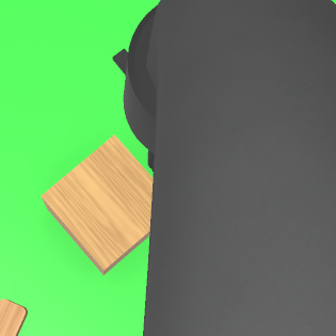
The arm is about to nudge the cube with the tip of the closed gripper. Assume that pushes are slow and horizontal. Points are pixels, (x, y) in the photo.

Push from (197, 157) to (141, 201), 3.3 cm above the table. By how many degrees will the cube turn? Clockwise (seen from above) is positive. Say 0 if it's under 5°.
8
